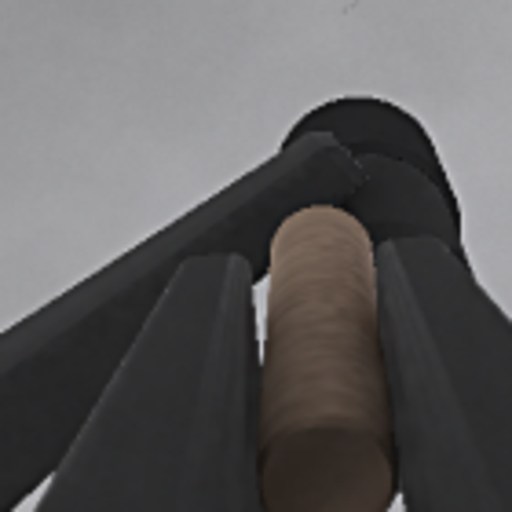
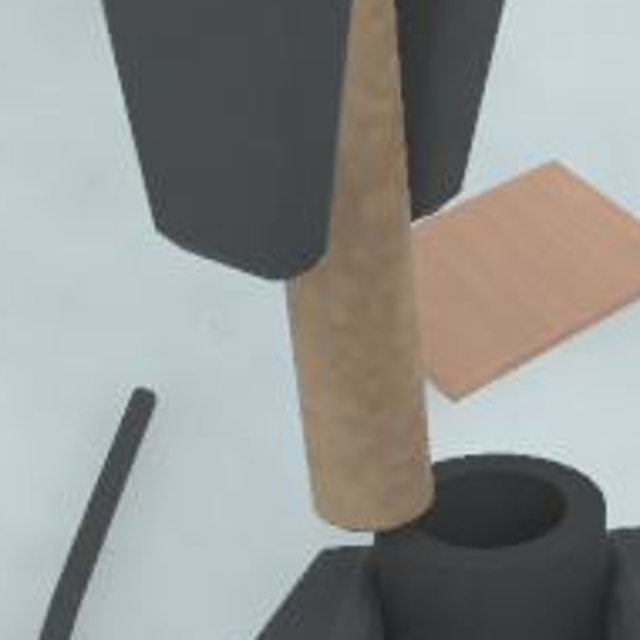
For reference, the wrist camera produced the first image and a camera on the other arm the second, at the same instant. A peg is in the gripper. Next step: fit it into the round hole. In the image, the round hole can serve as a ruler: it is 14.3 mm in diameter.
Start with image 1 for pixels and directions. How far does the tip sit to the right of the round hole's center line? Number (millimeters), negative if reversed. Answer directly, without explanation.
-6.0
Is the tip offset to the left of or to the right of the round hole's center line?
left
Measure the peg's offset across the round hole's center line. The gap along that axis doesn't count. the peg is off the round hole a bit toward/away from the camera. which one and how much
toward, 8.5 mm
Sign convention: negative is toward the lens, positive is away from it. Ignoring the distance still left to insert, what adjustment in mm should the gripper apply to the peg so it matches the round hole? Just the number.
8.5
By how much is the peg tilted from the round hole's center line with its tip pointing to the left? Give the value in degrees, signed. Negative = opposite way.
-2
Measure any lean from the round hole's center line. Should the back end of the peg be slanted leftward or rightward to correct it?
It should be slanted rightward.
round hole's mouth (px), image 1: (385, 311)
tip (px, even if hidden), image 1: (321, 252)
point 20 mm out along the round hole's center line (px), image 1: (400, 381)
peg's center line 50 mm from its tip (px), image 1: (326, 456)
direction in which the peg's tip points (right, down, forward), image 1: [-0.02, -0.16, 0.99]
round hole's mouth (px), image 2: (489, 507)
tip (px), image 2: (373, 503)
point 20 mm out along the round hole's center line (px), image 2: (478, 302)
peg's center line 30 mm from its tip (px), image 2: (340, 185)
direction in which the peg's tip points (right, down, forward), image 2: [0.05, 0.92, 0.39]
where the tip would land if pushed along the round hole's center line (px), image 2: (374, 516)
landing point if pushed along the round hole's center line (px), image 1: (320, 248)
